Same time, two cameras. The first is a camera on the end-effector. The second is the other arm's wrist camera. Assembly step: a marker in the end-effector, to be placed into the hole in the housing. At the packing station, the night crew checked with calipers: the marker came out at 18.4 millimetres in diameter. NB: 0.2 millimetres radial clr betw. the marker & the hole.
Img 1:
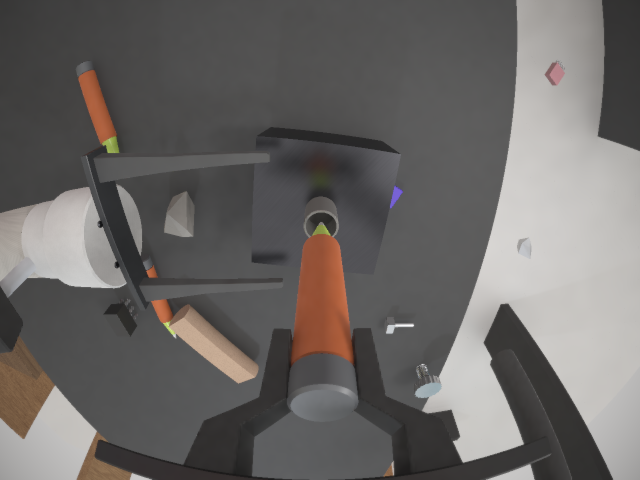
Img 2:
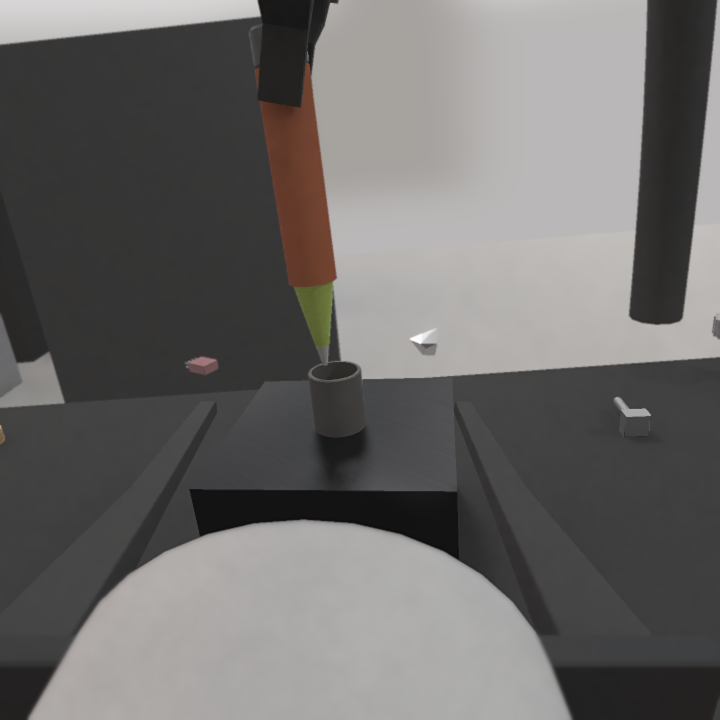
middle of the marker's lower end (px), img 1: [321, 223]
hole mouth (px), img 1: [321, 226]
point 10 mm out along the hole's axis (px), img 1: [321, 233]
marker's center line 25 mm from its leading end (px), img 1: [321, 241]
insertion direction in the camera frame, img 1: [-0.01, -0.46, 0.89]
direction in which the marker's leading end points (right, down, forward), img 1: [0.00, -0.44, 0.90]
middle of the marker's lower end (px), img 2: [325, 364]
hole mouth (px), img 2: [334, 370]
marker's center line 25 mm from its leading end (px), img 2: [316, 305]
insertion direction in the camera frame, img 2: [0.09, 0.93, 0.36]
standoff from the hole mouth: 2.8 mm
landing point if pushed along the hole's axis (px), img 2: [326, 371]
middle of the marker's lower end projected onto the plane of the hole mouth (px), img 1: [321, 221]

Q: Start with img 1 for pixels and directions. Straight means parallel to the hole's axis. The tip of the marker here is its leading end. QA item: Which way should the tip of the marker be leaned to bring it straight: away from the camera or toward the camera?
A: The tip should be leaned 2° toward the camera.

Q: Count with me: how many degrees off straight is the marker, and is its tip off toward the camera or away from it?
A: 2 degrees, away from the camera.

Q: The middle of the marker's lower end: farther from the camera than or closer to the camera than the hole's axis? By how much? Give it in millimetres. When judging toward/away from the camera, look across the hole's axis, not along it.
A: 3.5 mm closer

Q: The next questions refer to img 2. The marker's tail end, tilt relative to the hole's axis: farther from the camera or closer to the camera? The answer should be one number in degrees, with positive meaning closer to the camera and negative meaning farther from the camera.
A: 0

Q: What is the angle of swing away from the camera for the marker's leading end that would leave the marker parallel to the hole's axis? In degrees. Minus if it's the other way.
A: 0
